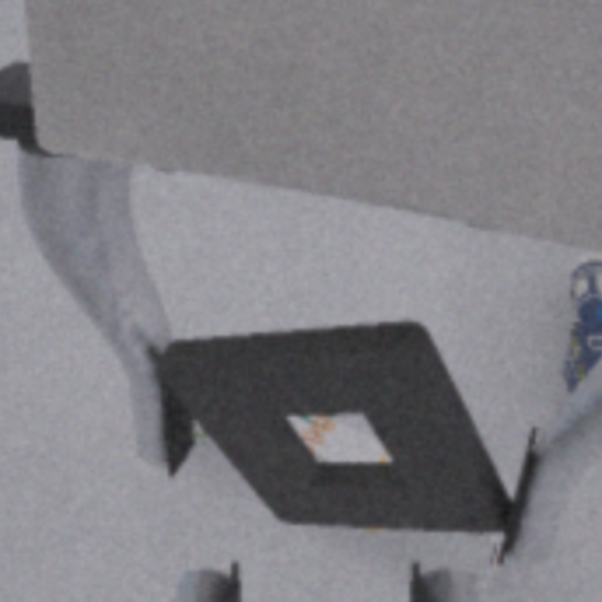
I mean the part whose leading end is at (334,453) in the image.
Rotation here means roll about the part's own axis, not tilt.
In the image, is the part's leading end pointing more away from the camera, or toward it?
Toward
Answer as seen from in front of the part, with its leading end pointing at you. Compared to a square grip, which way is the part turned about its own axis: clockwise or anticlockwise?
Anticlockwise
